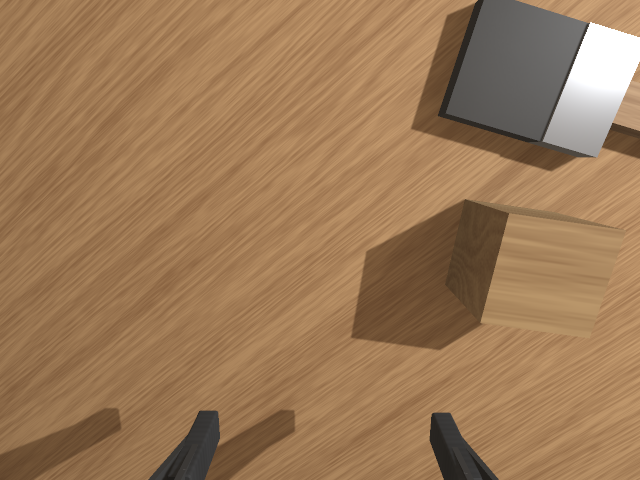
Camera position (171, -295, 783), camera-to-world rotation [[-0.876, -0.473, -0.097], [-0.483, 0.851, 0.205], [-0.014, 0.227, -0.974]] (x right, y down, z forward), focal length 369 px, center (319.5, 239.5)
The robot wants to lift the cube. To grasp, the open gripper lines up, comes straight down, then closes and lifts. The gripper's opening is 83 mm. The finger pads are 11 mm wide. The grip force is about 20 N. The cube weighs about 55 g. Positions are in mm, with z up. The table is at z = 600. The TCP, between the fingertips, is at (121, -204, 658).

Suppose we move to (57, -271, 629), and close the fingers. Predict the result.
It slips out as the fingers close.

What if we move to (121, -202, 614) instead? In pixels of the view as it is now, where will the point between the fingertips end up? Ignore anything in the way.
(322, 367)

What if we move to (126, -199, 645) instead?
(308, 405)
